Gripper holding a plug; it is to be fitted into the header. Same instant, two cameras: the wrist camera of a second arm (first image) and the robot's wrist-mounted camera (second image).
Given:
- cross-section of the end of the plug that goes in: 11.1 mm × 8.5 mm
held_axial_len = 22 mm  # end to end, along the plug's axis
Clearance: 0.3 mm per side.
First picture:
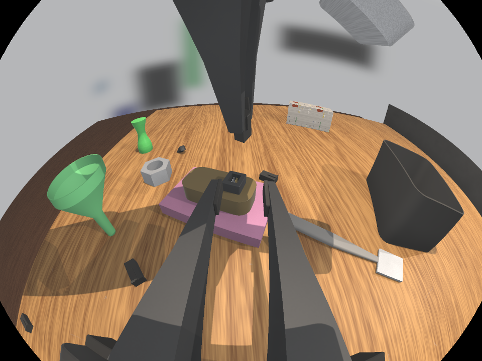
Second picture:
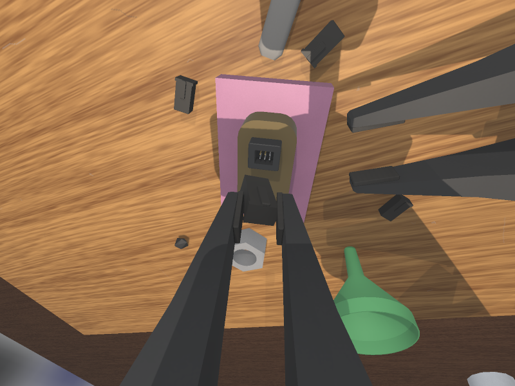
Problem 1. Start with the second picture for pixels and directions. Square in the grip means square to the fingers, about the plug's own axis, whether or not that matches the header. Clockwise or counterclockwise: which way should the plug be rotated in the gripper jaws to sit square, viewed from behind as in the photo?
Counterclockwise
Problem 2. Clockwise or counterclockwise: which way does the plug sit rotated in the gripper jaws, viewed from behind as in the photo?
Clockwise
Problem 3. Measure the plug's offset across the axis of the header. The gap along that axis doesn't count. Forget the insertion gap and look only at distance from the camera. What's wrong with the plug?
Too close to the camera.
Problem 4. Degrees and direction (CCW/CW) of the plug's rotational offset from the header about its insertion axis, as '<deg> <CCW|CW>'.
13 CW
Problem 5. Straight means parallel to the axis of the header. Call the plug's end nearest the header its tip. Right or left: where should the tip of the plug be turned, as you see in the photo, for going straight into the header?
right
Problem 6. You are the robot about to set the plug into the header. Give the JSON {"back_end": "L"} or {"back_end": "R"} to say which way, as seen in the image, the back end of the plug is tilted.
{"back_end": "R"}
